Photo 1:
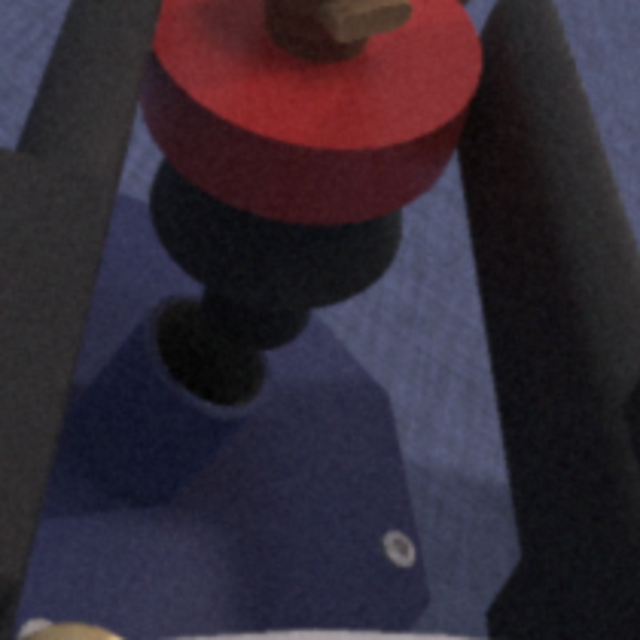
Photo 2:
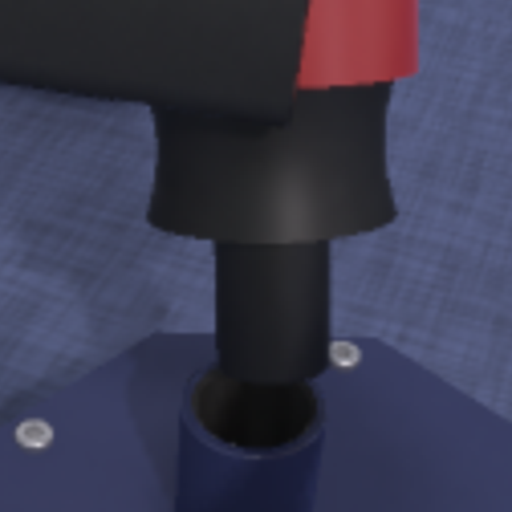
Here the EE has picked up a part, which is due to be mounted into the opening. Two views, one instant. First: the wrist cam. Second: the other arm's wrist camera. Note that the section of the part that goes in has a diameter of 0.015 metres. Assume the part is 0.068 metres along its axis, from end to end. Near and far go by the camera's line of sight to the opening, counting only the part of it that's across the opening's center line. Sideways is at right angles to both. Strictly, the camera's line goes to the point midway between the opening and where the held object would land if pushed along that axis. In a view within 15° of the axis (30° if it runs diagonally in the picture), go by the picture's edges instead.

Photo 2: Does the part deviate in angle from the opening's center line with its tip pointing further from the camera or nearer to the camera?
nearer
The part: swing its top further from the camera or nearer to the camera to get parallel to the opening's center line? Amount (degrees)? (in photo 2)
nearer, 24°
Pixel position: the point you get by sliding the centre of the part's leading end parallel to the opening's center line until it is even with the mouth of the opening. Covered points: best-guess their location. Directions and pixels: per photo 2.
(268, 413)
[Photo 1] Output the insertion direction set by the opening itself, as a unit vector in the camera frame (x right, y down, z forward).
[-0.56, 0.70, 0.44]
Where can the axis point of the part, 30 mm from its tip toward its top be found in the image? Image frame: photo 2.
(270, 140)
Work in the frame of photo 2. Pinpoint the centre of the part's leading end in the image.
(273, 366)
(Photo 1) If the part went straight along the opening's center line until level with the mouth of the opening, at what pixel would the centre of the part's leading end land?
(222, 345)
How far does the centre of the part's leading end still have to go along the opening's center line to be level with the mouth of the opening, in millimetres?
8.8 mm
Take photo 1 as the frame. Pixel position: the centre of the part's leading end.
(255, 307)
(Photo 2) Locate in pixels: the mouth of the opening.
(254, 403)
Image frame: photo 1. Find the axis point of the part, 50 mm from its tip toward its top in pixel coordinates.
(316, 29)
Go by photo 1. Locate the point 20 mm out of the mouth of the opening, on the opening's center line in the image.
(289, 262)
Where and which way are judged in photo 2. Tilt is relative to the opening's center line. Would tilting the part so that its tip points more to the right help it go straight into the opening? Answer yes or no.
no
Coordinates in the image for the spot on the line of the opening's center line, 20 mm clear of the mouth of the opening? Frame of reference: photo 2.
(264, 291)
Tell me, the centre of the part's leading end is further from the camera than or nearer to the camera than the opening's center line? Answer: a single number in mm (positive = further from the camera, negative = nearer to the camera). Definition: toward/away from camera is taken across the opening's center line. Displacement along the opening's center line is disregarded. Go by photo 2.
-1.8
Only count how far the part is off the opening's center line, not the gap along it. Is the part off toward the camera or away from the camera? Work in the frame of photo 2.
toward the camera
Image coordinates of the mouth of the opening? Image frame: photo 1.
(210, 352)
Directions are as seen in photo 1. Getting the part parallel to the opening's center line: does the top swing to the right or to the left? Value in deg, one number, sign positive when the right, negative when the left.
18
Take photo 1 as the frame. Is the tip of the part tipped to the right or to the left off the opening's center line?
right
